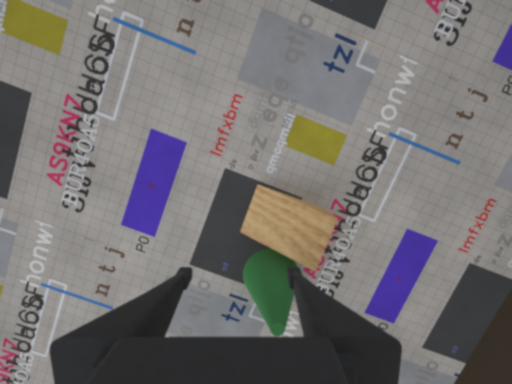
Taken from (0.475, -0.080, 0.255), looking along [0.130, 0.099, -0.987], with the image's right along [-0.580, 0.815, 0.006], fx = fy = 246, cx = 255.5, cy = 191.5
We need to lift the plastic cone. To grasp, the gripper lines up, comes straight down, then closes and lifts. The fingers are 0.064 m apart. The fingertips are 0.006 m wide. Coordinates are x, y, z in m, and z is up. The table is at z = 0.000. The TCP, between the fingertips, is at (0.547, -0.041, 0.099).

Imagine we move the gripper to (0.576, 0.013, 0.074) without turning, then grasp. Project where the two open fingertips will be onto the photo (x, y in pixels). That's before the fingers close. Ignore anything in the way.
(236, 320) and (314, 319)

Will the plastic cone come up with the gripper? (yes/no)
yes
